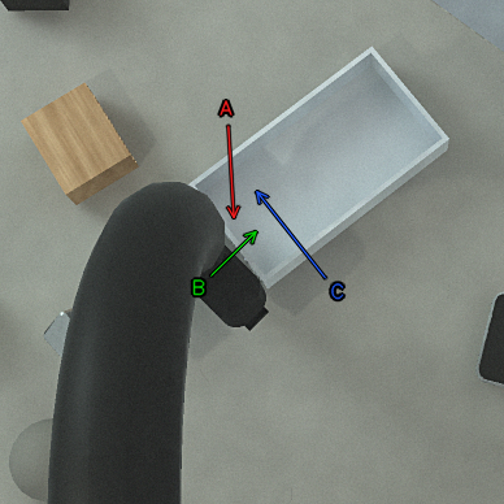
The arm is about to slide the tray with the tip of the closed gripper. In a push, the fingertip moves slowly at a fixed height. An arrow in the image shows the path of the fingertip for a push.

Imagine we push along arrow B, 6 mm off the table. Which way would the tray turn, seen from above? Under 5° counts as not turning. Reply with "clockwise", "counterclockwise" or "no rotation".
no rotation
